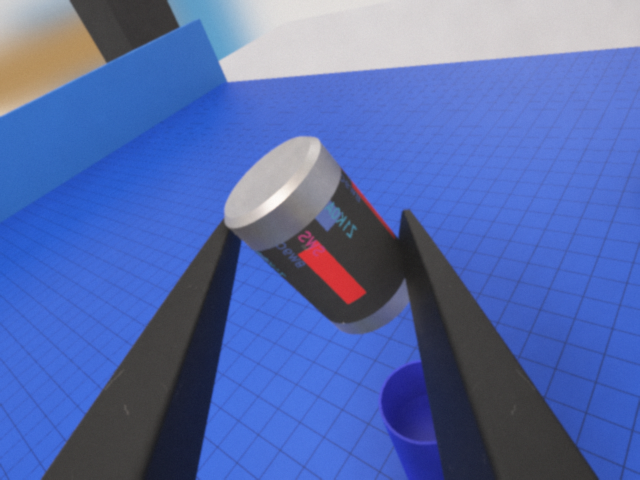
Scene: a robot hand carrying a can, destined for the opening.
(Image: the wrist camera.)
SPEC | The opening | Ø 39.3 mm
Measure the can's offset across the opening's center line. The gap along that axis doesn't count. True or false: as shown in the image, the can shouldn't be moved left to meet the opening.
True

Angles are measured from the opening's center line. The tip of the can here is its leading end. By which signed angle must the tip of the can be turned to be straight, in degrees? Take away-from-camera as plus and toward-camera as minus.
+2°

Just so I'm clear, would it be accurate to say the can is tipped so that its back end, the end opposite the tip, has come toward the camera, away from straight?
No

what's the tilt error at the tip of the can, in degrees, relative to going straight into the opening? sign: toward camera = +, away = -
+2°

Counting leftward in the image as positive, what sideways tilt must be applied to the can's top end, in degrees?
-19°

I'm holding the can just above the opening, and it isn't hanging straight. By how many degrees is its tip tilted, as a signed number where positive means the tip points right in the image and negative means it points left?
19°

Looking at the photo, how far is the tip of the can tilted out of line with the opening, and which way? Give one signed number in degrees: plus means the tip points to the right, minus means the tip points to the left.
19°

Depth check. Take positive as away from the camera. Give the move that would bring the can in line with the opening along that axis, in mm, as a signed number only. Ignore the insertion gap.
+2.5

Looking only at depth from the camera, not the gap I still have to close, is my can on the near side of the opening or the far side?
It's on the near side.
